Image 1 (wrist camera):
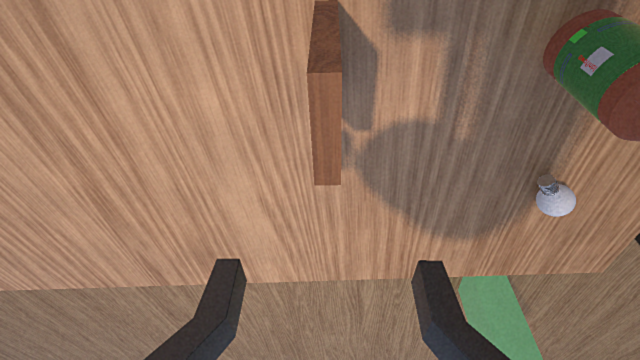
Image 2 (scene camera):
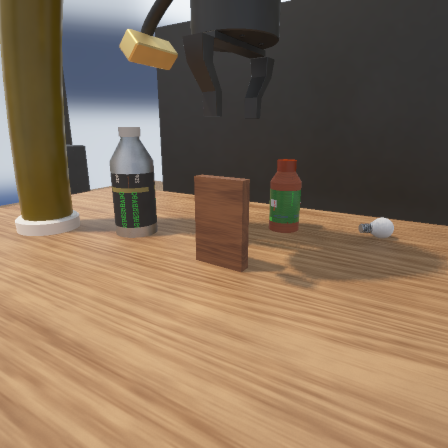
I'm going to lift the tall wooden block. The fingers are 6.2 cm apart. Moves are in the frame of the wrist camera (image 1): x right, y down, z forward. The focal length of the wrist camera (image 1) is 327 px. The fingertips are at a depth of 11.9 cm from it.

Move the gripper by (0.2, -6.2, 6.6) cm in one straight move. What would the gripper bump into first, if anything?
Nothing

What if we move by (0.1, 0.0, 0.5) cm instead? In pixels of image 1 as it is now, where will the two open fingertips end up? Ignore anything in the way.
(249, 266) and (413, 268)

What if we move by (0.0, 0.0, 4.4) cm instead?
(264, 246) and (388, 247)
